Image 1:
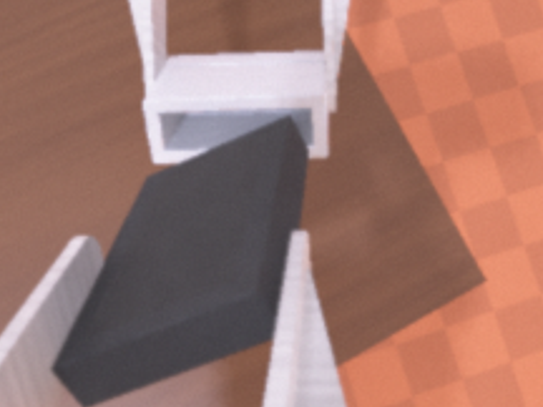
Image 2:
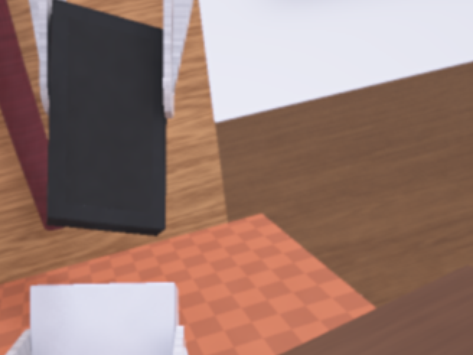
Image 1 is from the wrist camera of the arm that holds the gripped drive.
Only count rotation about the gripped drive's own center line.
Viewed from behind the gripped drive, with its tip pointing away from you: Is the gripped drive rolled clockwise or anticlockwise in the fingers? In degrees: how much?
23 degrees anticlockwise
